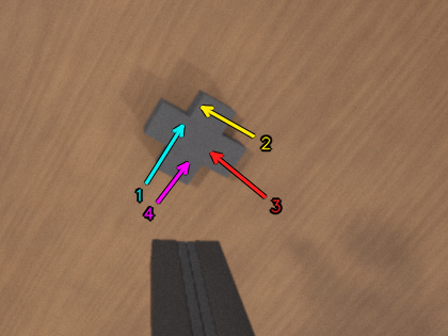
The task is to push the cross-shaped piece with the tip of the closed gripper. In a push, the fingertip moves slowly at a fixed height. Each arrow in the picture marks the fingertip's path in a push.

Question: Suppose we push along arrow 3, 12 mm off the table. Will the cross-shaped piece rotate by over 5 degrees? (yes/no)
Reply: no

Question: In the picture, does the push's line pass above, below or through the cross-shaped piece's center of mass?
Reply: Through it

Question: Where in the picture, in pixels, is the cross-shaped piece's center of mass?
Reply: (193, 137)

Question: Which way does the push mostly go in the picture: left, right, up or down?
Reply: left

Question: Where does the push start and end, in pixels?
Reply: From (264, 196) to (212, 153)
